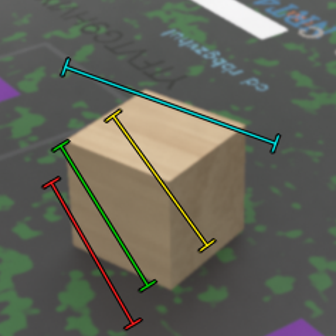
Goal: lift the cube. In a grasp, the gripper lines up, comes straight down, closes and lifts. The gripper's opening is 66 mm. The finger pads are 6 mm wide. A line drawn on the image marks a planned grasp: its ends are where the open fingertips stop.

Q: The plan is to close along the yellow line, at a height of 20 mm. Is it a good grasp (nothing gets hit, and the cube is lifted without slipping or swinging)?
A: Yes.
